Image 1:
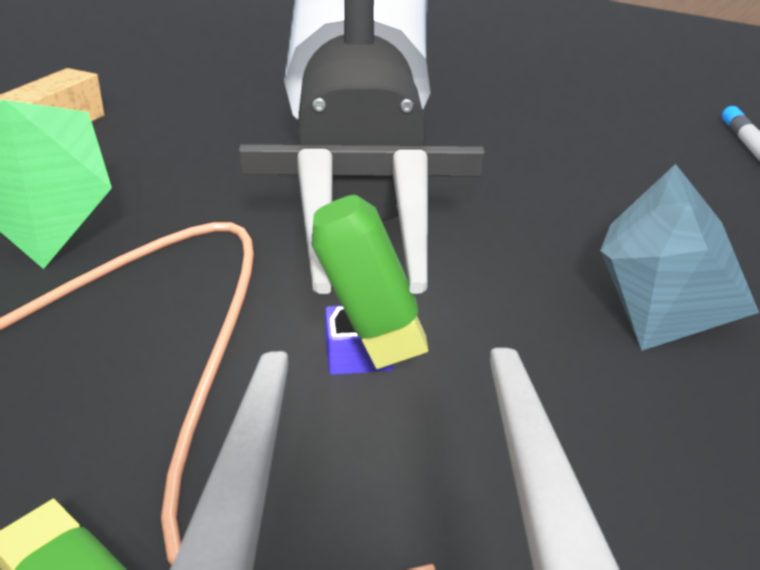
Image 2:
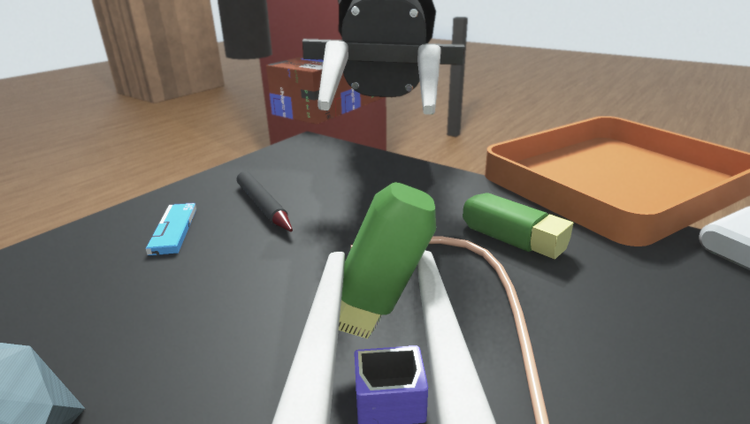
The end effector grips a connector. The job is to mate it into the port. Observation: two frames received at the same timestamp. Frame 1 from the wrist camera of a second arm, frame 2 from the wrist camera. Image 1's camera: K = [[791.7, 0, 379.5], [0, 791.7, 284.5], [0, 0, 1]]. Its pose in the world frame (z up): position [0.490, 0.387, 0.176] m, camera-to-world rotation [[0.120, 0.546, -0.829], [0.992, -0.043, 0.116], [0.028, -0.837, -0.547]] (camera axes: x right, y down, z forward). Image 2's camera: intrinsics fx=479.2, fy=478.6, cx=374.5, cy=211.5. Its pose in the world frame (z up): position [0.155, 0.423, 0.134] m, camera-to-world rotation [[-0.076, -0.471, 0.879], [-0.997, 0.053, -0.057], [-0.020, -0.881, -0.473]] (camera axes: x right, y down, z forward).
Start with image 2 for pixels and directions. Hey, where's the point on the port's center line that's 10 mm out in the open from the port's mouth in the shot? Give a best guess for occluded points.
[389, 345]
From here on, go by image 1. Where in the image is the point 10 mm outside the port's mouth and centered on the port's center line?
[359, 296]
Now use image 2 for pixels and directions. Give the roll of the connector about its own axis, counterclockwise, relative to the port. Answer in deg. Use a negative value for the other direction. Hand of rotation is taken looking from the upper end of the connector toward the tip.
-4
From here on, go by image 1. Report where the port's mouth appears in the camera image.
[359, 320]
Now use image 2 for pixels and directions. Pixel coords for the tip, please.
[351, 320]
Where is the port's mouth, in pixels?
[389, 368]
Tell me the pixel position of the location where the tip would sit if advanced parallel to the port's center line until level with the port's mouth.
[352, 327]
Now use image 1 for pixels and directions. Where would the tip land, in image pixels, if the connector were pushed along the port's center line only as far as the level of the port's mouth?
[400, 355]
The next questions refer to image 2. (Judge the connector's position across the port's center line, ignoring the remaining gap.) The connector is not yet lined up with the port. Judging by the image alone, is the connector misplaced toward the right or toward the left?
Toward the left
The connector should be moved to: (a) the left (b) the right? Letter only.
b
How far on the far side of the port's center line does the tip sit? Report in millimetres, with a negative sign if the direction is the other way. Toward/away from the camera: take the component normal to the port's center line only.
+20.0
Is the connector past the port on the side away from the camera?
Yes
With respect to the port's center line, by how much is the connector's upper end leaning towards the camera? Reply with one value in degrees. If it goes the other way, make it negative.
+1
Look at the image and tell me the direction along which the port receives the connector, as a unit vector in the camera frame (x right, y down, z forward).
[0.02, 0.88, 0.47]
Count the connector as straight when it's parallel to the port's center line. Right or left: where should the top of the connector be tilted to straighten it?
left
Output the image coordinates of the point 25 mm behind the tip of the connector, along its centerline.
[377, 267]
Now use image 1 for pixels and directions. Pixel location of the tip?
[401, 346]
